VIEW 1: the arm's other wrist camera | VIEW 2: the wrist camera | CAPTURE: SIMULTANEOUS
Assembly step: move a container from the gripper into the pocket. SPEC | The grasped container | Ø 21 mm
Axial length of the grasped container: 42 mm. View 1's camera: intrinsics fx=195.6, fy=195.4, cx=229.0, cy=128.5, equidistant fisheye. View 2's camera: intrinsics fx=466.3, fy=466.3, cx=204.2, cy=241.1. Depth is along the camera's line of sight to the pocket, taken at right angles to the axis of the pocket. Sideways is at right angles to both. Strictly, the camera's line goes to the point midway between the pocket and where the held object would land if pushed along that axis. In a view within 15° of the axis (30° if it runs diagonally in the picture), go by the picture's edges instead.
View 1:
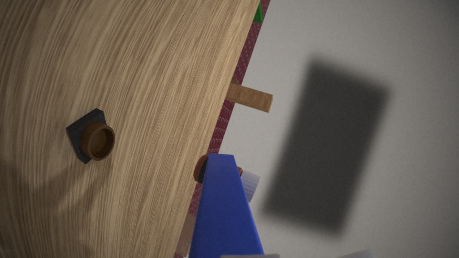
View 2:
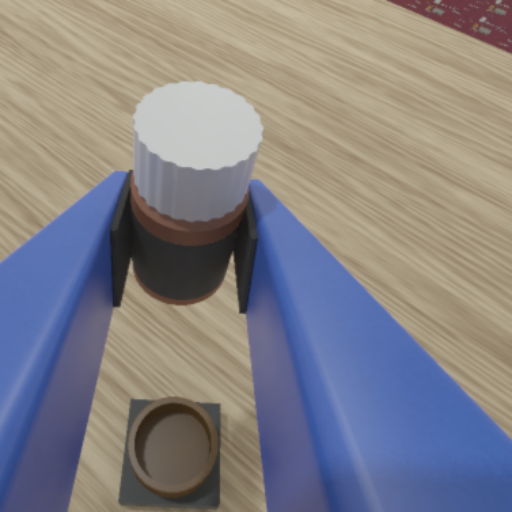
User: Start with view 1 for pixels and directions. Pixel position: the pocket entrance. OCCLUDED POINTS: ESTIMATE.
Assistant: (102, 143)

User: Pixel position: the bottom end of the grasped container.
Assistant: (198, 166)

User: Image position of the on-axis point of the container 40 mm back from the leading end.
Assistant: (251, 188)

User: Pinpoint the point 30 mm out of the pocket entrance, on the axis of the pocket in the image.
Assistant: (126, 157)

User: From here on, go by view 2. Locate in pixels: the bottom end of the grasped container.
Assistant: (179, 268)

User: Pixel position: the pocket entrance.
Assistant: (173, 442)

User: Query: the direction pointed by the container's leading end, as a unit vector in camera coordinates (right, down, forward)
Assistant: [-0.12, 0.57, 0.81]

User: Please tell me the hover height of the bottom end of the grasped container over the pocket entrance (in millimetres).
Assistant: 82 mm

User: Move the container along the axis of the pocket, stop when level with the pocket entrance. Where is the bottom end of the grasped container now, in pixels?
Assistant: (173, 383)

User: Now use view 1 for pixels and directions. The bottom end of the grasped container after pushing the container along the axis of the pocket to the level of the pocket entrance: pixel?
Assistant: (118, 129)

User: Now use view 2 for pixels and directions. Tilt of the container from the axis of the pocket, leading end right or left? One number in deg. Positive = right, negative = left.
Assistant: -3

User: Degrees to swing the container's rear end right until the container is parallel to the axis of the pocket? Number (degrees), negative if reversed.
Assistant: -3

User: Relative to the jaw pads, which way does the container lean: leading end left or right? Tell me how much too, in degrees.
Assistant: Left, 3 deg

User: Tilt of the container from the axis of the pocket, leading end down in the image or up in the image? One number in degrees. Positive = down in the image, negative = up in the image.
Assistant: 1

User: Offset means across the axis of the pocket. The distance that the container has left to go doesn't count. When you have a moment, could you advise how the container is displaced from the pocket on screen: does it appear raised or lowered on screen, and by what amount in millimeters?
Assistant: Raised, 20 mm

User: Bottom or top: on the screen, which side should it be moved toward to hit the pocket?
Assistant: bottom

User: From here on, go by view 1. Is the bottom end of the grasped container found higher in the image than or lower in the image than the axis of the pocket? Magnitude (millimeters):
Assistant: Higher, 17 mm

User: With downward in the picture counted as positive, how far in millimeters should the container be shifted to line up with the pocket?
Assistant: +17 mm

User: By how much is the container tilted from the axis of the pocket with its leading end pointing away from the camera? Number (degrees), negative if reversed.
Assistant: -3

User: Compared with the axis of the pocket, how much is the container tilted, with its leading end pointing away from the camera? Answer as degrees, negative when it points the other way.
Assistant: -3

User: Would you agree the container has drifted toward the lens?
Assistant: No

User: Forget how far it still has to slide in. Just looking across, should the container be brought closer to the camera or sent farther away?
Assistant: closer
